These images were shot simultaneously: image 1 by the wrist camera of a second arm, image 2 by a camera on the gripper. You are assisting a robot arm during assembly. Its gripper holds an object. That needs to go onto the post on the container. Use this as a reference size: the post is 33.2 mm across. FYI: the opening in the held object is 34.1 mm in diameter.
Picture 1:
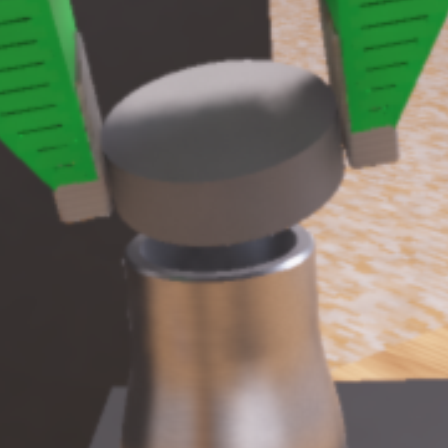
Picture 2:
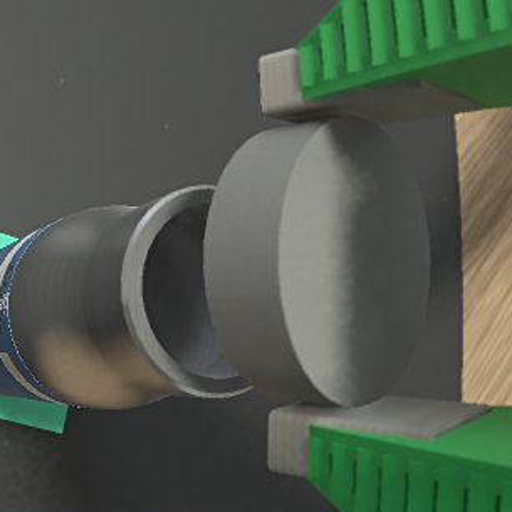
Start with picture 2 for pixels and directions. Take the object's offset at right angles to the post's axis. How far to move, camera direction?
5.1 mm toward the camera.

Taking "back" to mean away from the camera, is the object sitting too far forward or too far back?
too far back

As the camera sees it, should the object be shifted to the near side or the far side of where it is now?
the near side

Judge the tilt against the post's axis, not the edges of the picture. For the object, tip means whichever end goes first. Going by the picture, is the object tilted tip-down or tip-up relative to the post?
tip-up

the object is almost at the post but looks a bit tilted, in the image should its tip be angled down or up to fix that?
its tip should be angled down.

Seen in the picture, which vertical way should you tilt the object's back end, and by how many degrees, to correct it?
Up, 8°

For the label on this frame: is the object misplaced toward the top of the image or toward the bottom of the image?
Top

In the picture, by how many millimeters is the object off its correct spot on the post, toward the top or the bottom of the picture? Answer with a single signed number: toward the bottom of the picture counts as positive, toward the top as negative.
-1.9 mm

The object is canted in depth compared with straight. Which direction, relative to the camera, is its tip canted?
Toward the camera

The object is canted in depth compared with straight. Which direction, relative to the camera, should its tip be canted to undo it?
Away from the camera

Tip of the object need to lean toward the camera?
No
